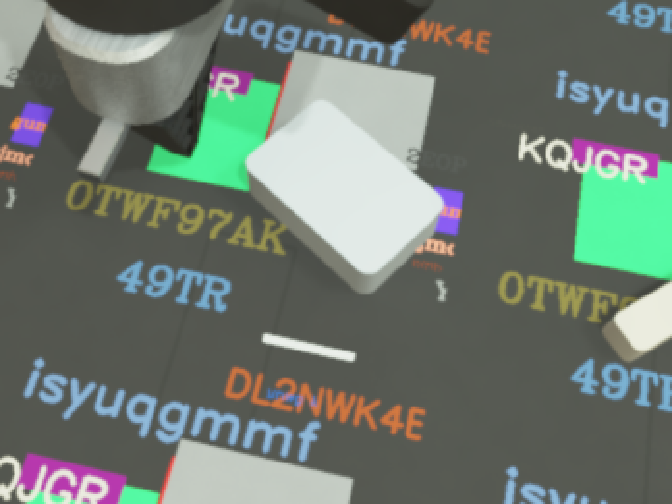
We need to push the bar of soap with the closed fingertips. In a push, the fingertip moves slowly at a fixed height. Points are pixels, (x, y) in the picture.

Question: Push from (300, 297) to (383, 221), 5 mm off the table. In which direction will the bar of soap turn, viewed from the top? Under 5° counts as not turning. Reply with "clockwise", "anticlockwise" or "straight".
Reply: anticlockwise
